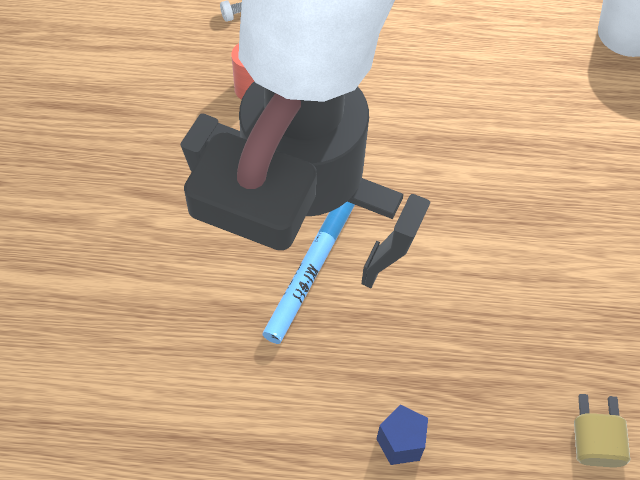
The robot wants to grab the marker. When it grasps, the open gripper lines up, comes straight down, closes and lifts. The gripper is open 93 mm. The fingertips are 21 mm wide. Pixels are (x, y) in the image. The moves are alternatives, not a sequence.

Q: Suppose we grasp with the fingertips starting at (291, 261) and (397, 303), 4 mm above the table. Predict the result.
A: It's held firmly, and lifts cleanly.

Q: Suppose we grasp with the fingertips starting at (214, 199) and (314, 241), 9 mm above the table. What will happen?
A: A finger hits the marker on the way in.

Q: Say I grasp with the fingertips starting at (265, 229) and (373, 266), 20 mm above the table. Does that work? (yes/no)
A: no

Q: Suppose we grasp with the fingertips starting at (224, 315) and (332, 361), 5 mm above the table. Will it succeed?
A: Yes.

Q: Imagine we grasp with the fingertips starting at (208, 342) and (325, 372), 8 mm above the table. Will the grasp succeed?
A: No
